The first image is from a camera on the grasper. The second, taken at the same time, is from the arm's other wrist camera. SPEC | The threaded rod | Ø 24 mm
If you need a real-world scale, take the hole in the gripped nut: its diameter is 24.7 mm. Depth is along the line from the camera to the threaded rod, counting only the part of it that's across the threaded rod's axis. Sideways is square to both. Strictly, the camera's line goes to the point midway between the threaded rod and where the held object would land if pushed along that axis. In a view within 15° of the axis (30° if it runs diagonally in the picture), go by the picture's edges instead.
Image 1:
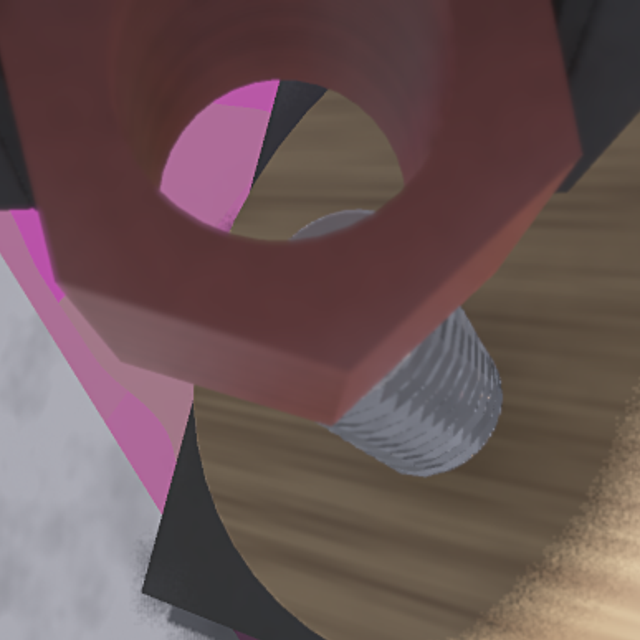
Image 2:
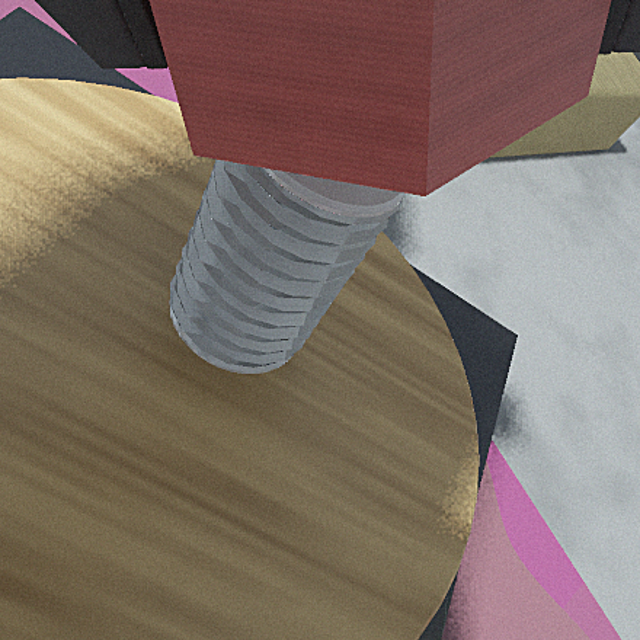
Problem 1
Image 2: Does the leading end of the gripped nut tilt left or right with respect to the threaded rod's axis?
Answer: Right
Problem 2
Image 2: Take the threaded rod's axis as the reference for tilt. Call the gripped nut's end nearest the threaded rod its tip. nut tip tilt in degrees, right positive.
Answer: 29
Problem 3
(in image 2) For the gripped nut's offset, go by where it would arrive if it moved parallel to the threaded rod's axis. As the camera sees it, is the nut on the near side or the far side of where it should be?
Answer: the near side
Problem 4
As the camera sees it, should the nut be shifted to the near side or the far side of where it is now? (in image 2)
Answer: the far side
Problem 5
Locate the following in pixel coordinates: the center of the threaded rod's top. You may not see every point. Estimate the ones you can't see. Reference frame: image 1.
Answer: (329, 306)
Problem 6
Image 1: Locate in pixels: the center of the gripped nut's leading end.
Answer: (282, 208)
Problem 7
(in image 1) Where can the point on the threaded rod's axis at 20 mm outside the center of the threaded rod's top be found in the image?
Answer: (236, 216)
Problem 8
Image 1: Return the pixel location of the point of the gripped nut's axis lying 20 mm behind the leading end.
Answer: (281, 65)
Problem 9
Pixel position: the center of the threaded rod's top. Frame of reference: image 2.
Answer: (331, 134)
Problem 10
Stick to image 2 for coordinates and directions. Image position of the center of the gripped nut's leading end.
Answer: (372, 68)
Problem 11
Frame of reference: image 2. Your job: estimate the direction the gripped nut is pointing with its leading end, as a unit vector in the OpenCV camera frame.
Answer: [0.02, 0.55, 0.83]
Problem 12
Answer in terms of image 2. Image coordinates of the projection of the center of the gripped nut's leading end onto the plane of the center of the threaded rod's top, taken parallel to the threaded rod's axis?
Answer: (324, 158)
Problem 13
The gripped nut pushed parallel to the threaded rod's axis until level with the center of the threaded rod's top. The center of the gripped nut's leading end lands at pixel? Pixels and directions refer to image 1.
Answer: (334, 266)
